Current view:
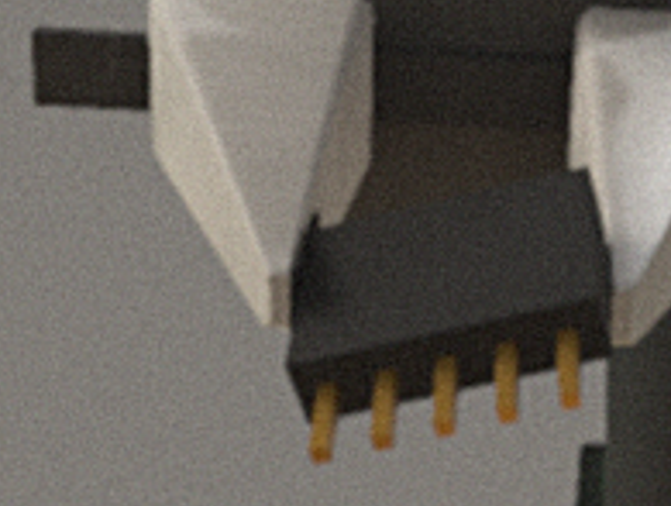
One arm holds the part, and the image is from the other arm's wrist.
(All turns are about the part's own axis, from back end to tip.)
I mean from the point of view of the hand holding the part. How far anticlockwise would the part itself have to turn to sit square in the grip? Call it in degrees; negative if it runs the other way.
18

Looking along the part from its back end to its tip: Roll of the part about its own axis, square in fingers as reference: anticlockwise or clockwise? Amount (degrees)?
Clockwise, 18°

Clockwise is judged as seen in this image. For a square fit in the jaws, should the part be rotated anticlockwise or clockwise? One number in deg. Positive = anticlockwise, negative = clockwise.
-18

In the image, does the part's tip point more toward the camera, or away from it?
Toward

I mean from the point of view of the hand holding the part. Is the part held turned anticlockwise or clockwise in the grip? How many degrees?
Clockwise, 18°
